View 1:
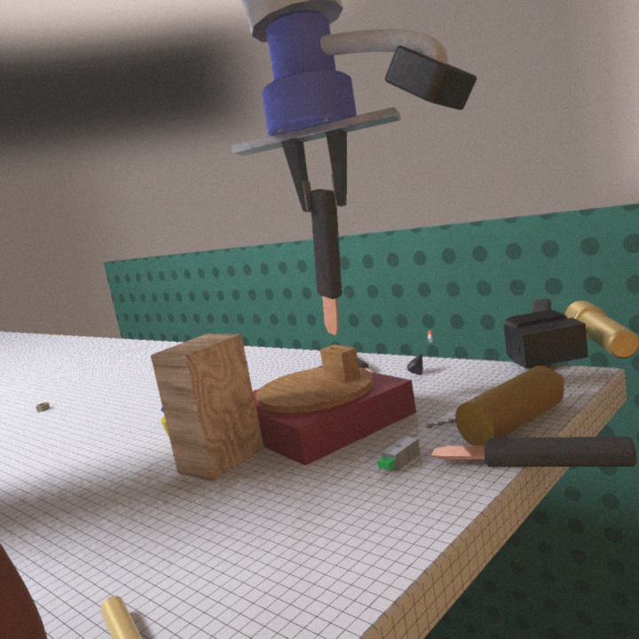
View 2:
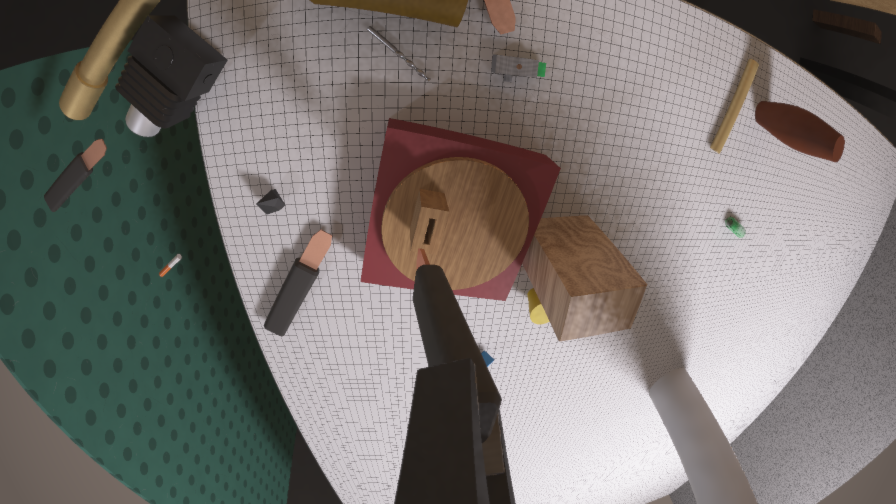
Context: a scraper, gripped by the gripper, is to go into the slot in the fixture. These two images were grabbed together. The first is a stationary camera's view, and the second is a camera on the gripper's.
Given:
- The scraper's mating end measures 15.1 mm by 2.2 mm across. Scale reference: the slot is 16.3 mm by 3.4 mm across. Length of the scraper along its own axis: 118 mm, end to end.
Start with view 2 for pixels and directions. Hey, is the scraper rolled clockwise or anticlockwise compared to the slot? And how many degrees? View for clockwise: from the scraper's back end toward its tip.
4 degrees anticlockwise
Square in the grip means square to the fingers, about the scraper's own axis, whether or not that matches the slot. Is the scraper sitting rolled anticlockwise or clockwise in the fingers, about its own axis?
clockwise
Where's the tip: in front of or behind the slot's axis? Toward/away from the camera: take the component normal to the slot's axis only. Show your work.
View 2: tip at (418, 256), slot at (429, 231)
View 1: tip at (332, 333), slot at (337, 348)
Let g be the gap along the axis, d the offset away from view 2's camera, and s the offset to the right in view 2
s ≈ -7.5 mm
In view 2 it looks 12.3 mm out along the axis: 0.5 g + 0.87 d + 0.03 s = 12.3
In view 1 it looks 13.0 mm out along the axis: 0.97 g + 0.14 d - 0.2 s = 13.0
Solving: g = 10.7 mm, d = 8.3 mm
Answer: behind
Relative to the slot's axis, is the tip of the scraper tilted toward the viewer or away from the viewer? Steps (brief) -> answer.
Tip at (418, 256)
50 mm back along its center line: (433, 301)
If it were straight, that would be at (423, 321)
The difference has a component of 16.2 px toward the viewer
At about 1.74 px/mm, that's 16.2 / 1.74 = 9.3 mm
Its back end leans asin(9.3 / 50) = 11° that way, so its tip points away from the viewer
Answer: away
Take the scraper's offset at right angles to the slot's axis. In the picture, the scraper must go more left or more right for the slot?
More right
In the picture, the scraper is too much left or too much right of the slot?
Too much left
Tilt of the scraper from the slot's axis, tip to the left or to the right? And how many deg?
6 degrees left
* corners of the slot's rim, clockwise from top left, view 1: (329, 348), (333, 347), (345, 349), (342, 350)
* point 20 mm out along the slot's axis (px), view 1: (333, 325)
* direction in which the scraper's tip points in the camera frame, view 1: [0.07, 0.92, 0.38]
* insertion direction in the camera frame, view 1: [0.17, 0.97, 0.19]
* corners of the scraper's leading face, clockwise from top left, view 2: (418, 248), (420, 248), (418, 264), (416, 264)
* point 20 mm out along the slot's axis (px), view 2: (432, 251)
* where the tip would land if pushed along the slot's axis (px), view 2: (417, 246)
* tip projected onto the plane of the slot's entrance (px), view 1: (334, 346)
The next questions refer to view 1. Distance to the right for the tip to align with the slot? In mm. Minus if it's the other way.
2.3
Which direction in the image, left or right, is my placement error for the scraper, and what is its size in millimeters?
Left, 2.3 mm
